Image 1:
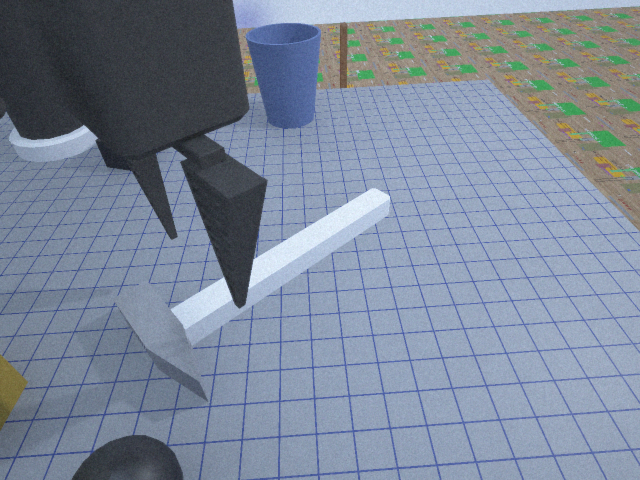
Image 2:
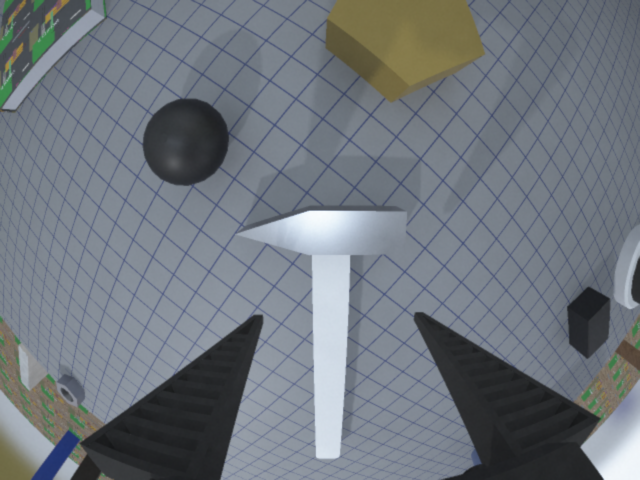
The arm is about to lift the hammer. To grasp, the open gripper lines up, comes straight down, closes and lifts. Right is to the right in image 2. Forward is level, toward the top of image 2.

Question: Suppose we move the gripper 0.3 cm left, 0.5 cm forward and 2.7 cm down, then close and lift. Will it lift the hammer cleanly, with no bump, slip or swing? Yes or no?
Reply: Yes

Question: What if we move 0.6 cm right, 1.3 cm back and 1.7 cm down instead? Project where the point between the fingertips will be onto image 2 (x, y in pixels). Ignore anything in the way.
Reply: (347, 324)

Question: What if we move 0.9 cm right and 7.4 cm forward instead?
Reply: (364, 158)

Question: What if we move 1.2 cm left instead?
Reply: (314, 318)

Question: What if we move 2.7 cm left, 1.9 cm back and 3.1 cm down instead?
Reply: (290, 320)
